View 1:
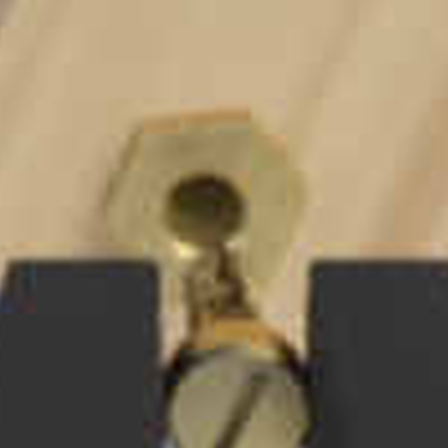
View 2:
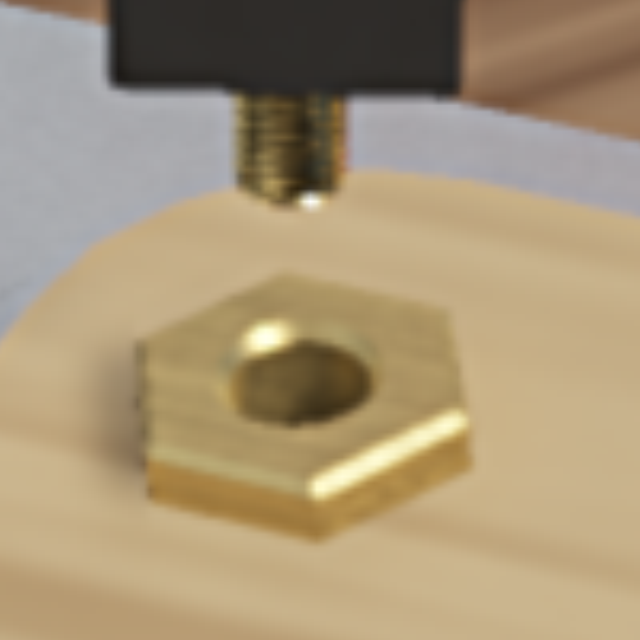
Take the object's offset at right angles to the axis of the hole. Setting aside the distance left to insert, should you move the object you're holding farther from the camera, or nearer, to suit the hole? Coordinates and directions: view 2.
Farther
